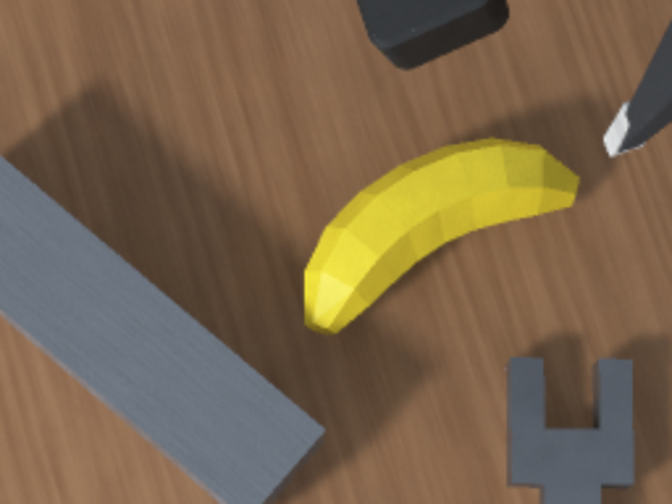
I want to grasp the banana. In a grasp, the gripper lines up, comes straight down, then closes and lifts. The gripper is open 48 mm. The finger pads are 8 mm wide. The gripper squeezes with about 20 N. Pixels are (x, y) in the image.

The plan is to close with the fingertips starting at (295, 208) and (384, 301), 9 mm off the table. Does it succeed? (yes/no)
yes
